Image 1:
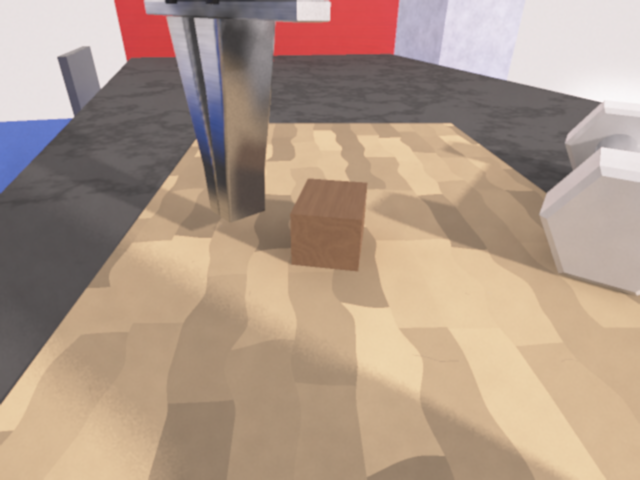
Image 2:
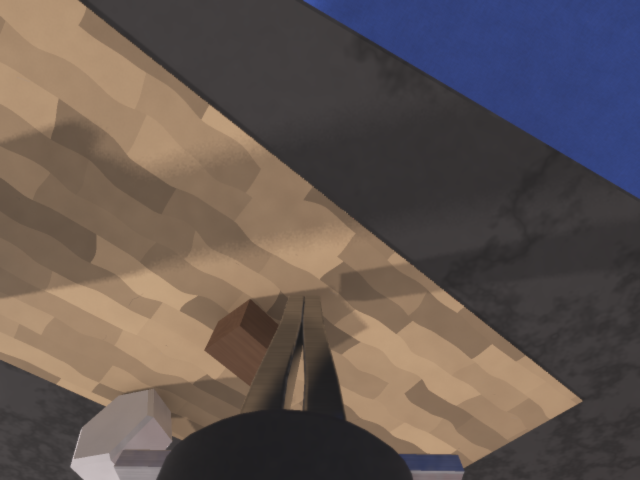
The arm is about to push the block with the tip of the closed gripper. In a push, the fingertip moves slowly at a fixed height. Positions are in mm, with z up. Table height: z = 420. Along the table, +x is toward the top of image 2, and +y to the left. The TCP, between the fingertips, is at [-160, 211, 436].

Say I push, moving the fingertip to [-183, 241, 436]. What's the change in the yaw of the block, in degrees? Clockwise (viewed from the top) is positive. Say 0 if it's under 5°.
0

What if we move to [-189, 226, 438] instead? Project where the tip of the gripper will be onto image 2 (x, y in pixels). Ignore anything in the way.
[283, 345]

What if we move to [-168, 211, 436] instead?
[305, 319]
